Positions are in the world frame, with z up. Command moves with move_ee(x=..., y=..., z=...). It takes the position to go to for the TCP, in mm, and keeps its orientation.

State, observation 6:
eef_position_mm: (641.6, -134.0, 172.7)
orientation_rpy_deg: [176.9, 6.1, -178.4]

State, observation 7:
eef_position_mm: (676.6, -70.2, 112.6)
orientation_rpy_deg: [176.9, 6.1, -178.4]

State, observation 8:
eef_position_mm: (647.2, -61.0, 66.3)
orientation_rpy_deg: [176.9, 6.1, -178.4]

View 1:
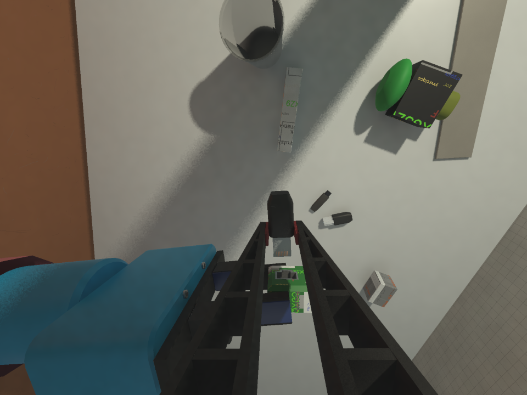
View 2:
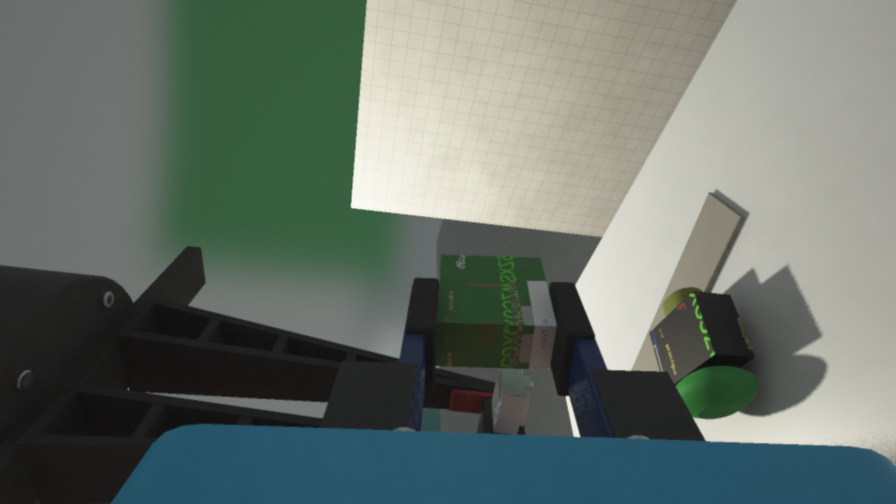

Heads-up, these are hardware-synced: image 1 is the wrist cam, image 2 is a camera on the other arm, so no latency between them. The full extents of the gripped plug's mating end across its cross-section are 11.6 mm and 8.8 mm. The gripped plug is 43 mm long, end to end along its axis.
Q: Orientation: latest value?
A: [176.9, 6.1, -178.4]

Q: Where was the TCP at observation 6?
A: (641.6, -134.0, 172.7)
